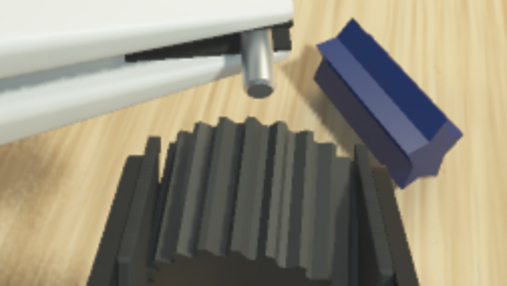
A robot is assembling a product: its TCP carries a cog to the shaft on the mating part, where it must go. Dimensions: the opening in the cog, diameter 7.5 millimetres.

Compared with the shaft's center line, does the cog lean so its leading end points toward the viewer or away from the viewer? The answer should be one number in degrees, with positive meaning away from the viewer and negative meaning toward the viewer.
+0.9
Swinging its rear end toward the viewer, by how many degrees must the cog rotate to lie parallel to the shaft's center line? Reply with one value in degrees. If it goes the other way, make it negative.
-0.9
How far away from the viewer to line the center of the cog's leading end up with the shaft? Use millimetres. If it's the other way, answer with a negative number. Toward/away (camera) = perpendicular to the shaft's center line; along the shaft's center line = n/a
-3
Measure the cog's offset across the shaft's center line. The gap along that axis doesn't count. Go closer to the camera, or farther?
Closer.
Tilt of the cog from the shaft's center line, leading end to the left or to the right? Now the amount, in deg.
right, 10.7 degrees
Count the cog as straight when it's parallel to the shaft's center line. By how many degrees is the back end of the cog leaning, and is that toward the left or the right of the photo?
10.7°, toward the left.
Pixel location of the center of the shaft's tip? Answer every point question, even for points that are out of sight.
[260, 91]
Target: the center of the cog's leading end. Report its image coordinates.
[261, 170]
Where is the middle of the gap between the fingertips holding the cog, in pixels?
[255, 190]
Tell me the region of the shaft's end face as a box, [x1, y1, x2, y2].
[246, 84, 273, 98]
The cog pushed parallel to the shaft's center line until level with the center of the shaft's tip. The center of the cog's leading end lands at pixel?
[256, 100]
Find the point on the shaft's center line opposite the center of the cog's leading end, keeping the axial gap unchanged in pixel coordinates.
[265, 161]
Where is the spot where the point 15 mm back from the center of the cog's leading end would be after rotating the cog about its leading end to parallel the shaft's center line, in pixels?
[268, 267]
